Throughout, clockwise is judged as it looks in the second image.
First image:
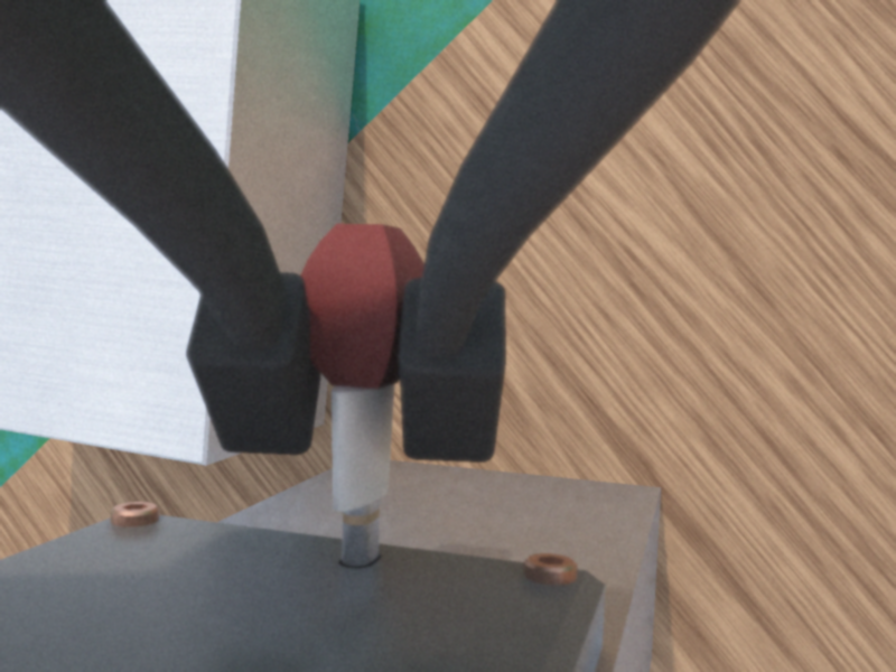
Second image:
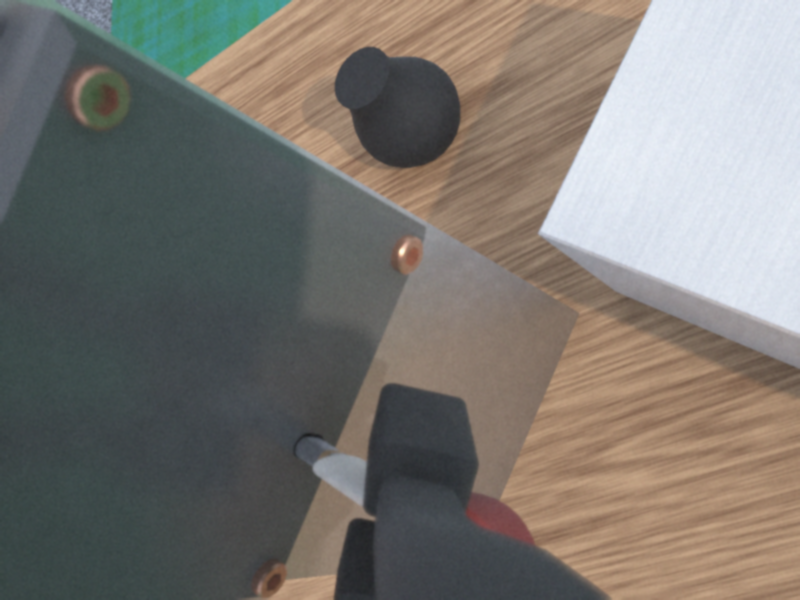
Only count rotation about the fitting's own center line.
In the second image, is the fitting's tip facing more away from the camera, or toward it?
away
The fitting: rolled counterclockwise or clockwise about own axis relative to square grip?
clockwise
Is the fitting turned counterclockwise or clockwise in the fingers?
clockwise
